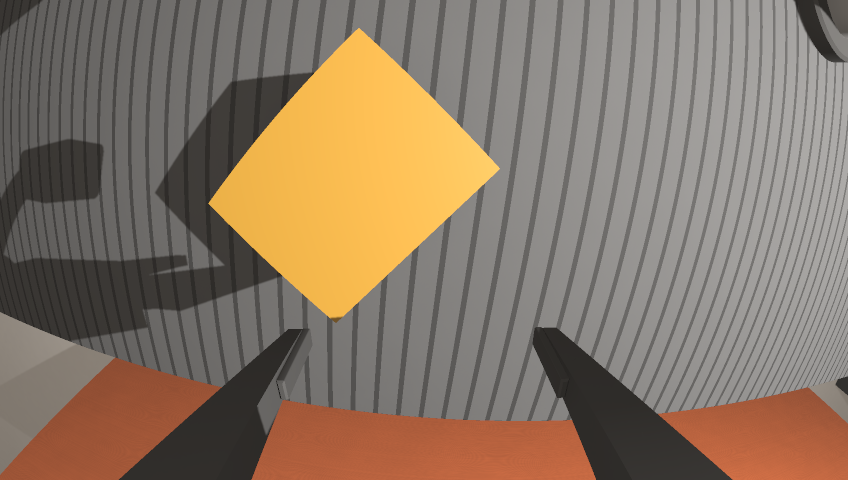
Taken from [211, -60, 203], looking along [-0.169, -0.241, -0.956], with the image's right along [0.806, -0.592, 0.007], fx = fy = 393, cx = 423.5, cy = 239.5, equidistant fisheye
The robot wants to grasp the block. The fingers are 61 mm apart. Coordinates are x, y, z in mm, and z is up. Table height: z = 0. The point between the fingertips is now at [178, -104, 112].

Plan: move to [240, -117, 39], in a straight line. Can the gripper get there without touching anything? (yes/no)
no
